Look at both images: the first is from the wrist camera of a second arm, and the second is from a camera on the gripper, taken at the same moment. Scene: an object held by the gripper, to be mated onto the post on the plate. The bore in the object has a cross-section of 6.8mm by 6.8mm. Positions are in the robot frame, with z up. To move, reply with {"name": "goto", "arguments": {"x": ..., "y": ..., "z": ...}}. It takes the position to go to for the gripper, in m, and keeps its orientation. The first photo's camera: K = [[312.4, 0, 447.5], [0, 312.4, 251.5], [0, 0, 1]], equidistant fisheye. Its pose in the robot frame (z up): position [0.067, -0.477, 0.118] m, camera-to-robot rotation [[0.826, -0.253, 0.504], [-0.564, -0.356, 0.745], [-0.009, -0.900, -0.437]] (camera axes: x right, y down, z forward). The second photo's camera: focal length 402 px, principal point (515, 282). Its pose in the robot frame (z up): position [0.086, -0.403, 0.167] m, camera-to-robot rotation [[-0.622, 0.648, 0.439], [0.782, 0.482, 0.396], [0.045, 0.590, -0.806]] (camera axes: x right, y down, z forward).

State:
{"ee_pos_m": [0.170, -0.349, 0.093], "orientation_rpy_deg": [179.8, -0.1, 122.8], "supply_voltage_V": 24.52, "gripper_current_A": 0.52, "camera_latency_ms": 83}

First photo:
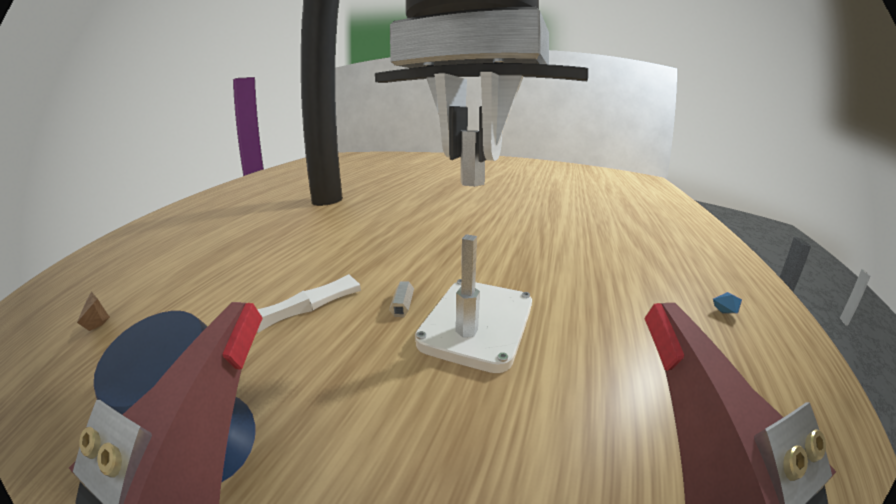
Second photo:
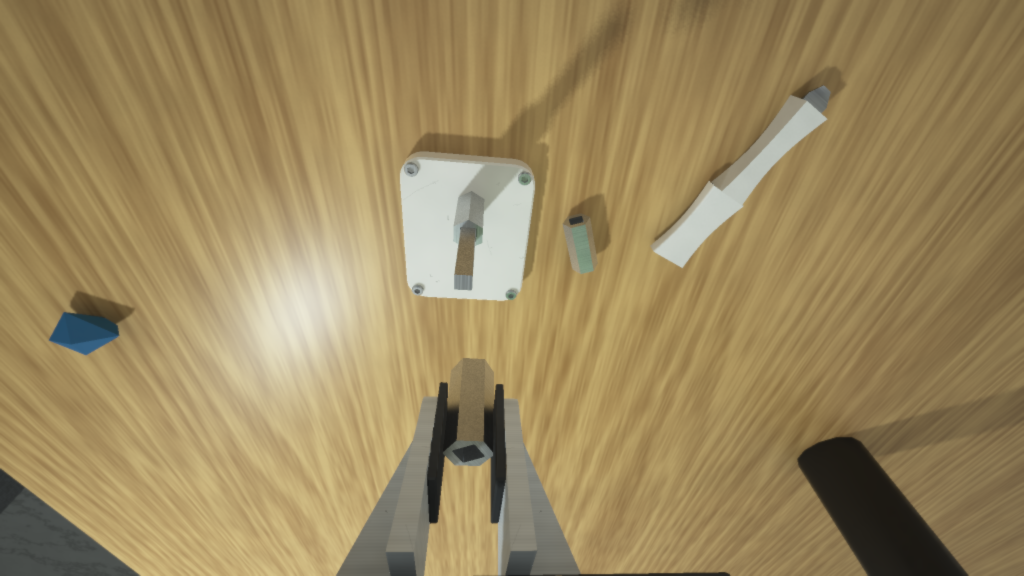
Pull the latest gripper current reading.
0.52 A
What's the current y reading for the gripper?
-0.349
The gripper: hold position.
{"name": "goto", "arguments": {"x": 0.170, "y": -0.349, "z": 0.093}}
